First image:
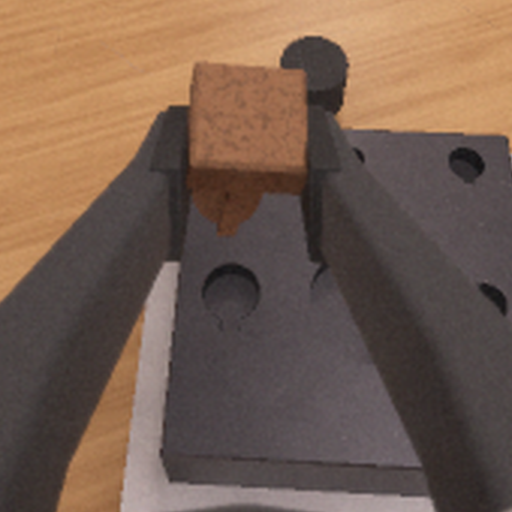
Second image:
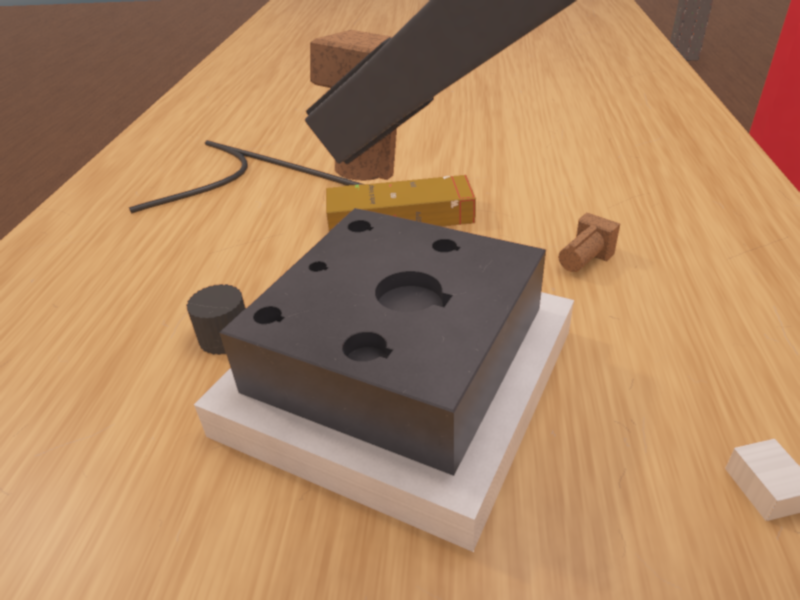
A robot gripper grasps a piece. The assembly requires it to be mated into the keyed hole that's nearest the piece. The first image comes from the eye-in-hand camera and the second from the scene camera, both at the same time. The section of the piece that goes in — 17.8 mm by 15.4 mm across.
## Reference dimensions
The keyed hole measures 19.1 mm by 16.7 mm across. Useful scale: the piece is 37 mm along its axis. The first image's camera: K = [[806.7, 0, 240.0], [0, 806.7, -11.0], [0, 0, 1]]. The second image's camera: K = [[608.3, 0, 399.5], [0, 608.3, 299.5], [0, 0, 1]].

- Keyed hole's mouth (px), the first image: [231, 291]
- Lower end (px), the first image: [226, 191]
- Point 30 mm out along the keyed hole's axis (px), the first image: [229, 248]
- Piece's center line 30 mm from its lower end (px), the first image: [245, 130]
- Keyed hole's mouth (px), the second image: [364, 345]
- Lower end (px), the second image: [360, 171]
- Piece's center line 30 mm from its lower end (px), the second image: [364, 66]
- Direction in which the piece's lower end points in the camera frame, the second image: [-0.08, 0.84, 0.54]
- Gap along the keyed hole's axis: 72.7 mm
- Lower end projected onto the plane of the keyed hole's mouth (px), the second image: [378, 349]
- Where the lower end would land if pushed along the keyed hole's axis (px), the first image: [230, 311]
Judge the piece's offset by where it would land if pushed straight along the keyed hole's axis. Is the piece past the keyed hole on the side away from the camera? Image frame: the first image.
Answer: No
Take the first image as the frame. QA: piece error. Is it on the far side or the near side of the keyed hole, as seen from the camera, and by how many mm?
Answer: Near side, 5.8 mm
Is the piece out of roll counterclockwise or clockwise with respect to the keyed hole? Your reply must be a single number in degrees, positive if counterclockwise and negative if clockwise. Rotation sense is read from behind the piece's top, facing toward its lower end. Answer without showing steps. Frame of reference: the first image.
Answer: 3
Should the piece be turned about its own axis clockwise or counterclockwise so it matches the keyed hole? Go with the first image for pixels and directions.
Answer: Clockwise
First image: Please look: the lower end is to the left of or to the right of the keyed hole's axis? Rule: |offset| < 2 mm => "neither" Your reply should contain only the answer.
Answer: neither
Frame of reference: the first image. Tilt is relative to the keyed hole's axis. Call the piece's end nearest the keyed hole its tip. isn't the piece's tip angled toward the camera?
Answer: no
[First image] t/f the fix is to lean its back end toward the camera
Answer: false
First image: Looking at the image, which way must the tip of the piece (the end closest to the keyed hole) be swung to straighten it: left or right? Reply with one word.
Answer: right
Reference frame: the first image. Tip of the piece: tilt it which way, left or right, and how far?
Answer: 8° to the right
